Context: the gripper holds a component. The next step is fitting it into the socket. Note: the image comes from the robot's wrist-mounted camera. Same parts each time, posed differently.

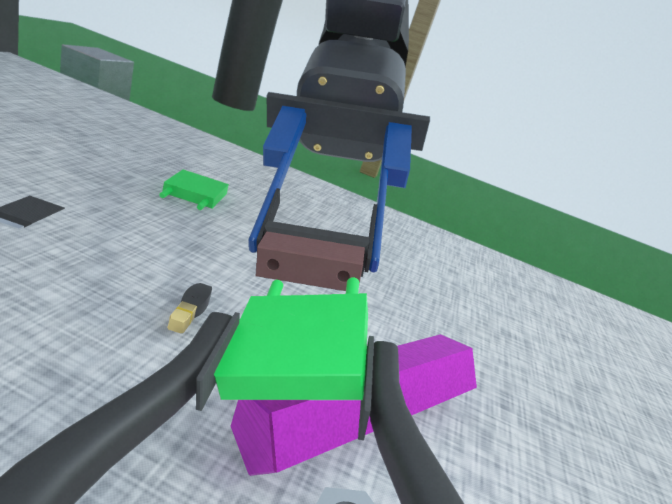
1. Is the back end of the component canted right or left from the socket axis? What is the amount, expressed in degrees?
Right, 1 deg

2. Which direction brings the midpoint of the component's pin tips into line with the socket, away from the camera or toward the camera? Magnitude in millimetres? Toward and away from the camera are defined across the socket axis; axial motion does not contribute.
Away, 2 mm

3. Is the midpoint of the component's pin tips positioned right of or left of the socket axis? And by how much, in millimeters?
Right, 4 mm

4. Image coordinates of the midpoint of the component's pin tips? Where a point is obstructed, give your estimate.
(315, 283)

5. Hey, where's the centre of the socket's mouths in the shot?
(308, 270)

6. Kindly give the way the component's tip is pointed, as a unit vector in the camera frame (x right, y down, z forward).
[0.09, -0.46, 0.89]

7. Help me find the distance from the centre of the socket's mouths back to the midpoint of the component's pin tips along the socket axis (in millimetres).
12 mm

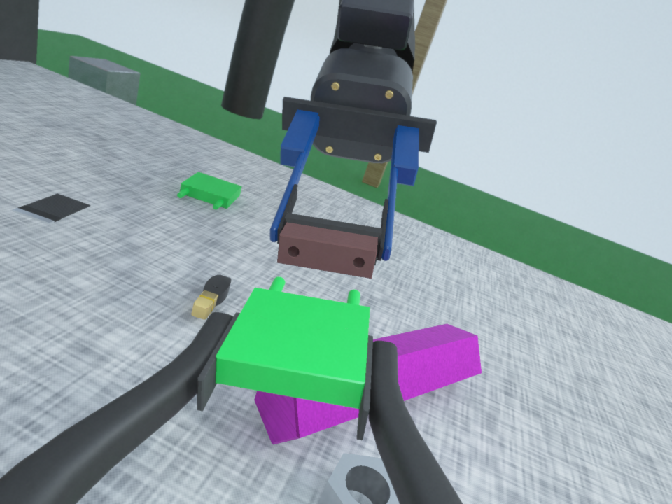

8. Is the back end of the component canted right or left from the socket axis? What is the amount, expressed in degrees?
0 deg

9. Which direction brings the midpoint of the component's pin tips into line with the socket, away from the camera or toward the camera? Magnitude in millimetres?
0 mm

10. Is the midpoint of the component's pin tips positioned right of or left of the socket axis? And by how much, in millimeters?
0 mm

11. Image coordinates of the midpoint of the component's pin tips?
(316, 287)

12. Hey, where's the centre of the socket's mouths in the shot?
(326, 257)

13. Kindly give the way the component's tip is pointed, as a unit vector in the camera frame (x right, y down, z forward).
[0.10, -0.40, 0.91]

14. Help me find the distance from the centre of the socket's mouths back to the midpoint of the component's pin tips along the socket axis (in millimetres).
28 mm
